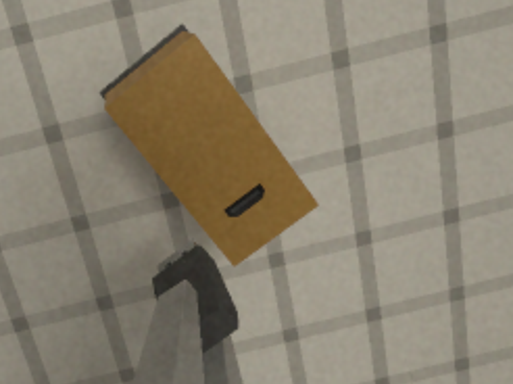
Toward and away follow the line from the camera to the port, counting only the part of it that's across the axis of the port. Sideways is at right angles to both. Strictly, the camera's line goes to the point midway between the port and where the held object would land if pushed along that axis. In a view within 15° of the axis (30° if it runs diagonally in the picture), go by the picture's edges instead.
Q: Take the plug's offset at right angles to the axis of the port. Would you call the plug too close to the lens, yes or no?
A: No
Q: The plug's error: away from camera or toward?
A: Away from the camera.
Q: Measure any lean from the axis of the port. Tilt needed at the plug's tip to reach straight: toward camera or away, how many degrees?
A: Away, 5.0°
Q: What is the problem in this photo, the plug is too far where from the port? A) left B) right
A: A
